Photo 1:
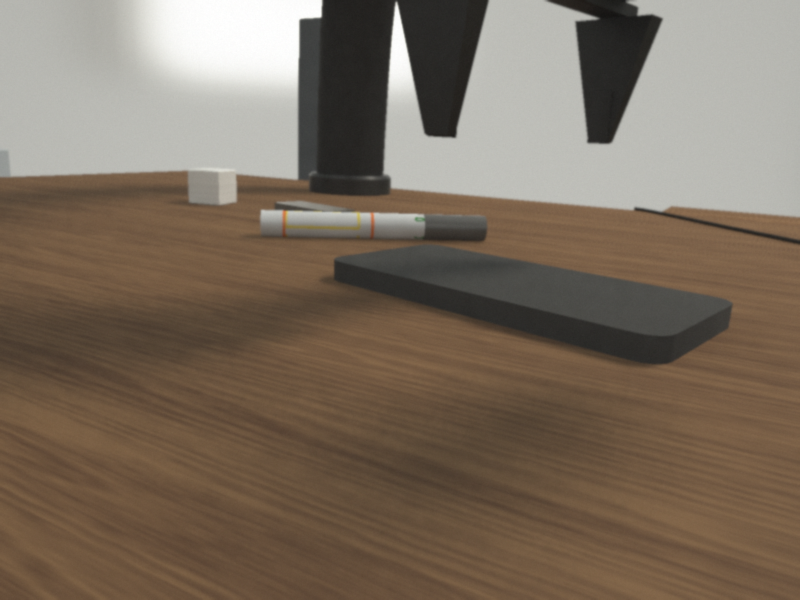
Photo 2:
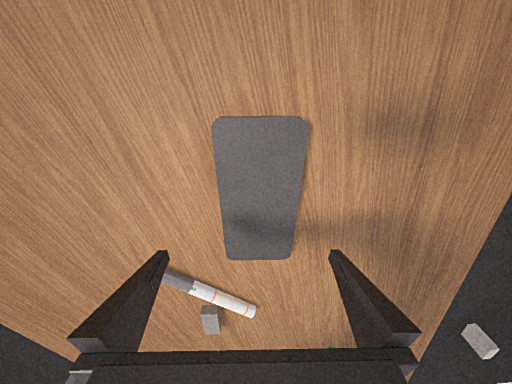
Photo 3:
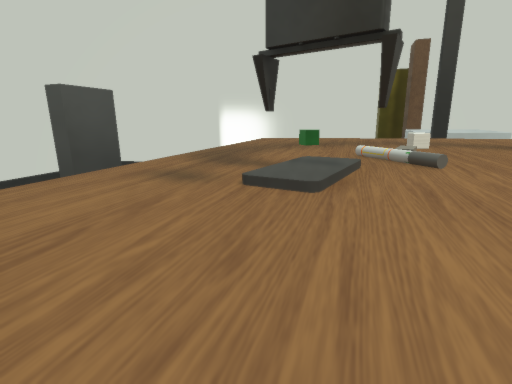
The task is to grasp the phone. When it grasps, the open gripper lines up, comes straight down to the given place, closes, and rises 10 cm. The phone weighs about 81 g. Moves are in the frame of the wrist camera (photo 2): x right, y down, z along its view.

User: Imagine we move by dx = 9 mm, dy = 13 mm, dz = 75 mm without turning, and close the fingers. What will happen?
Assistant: It's held firmly, and lifts cleanly.
